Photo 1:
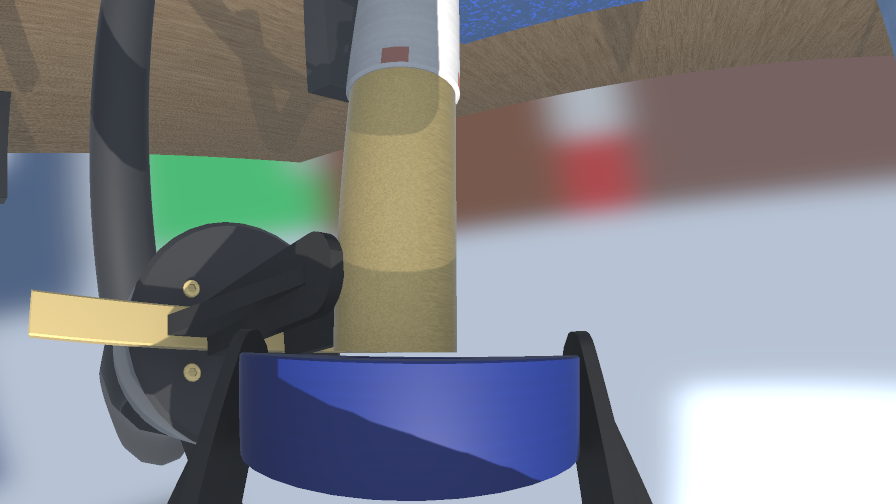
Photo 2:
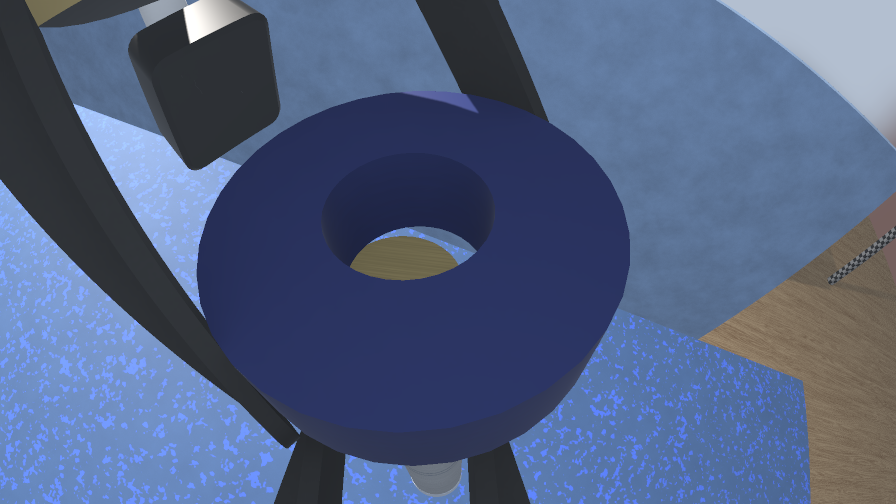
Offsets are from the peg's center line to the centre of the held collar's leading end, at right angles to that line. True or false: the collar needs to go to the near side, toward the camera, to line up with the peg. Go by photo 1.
True
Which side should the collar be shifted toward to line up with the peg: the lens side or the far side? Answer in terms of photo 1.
the lens side
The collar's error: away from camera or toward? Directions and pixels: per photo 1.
Away from the camera.
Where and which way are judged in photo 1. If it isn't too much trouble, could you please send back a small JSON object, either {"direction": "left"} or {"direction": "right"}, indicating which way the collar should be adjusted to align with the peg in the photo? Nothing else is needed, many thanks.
{"direction": "left"}
